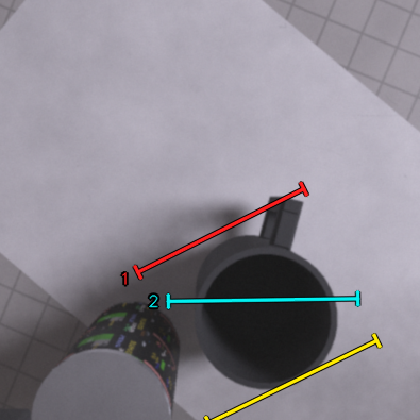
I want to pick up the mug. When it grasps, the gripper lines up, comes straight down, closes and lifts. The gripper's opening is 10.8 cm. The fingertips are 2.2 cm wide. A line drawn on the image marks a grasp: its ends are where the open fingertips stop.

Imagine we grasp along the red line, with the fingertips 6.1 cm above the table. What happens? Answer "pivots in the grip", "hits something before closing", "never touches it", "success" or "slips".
success
